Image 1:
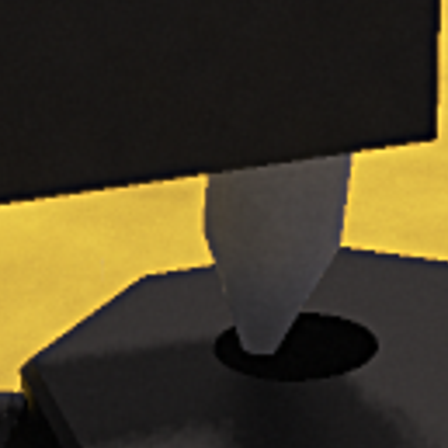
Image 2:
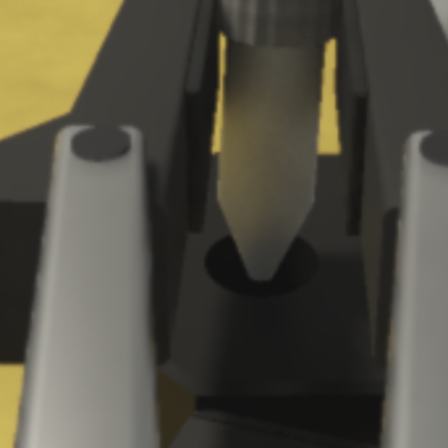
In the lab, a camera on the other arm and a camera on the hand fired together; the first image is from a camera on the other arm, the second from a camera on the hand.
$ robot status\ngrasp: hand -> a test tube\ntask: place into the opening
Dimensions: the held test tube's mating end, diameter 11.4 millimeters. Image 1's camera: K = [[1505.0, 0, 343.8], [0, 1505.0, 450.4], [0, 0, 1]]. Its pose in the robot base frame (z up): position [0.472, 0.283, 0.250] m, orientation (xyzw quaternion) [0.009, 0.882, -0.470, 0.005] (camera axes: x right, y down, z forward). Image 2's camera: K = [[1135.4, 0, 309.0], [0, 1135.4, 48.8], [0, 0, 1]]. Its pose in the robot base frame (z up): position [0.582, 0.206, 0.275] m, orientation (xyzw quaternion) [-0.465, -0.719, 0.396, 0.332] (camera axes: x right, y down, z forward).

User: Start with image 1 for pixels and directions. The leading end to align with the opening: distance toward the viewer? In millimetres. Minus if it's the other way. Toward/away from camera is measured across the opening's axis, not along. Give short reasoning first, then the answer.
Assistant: Image 1: leading end at [259, 347], opening at [295, 345]
Image 2: leading end at [260, 275], opening at [261, 261]
Let g be the gap along the axis, d the offset away from image 1's camera, and s the offset to the right in image 1
s ≈ -3.1 mm
In image 1 it looks -0.1 mm out along the axis: 0.91 g + 0.42 d + 0.01 s = -0.1
In image 2 it looks -0.1 mm across the axis (right is positive): -0.94 d + 0.34 s = -0.1
Solving: g = 0.4 mm, d = -1.0 mm
So: -1.0
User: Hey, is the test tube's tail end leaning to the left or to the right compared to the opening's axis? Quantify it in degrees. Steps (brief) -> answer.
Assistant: Leading end at [259, 347]
10 mm back along its center line: [271, 236]
If it were straight, that would be at [254, 235]
The difference has a component of 16.7 px to the right
At about 12.28 px/mm, that's 16.7 / 12.28 = 1.4 mm
Its tail end leans asin(1.4 / 10) = 8° that way, so its leading end points to the left
So: 8 degrees right
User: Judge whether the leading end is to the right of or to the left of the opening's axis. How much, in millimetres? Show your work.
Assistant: Leading end at [259, 347], opening at [295, 345]
Gap along the axis ≈ 0.3 mm
Pushed straight in, it lands at [259, 351]
Its miss has a component of 36.9 px to the left
Scale that way ≈ 11.76 px/mm
Offset = 36.9 / 11.76 = 3.1 mm
So: 3.1 mm left
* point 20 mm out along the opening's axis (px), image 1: [290, 114]
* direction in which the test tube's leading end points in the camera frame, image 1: [-0.13, 0.87, 0.47]
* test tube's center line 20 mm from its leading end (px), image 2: [270, 121]
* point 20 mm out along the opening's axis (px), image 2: [263, 119]
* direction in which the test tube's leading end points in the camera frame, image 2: [-0.07, 0.95, 0.31]
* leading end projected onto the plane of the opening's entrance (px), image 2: [260, 277]
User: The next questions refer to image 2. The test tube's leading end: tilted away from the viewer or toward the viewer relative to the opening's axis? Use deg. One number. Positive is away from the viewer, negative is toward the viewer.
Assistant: -7
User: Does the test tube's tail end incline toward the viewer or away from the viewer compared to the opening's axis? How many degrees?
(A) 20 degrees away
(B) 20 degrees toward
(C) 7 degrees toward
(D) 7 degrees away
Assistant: D
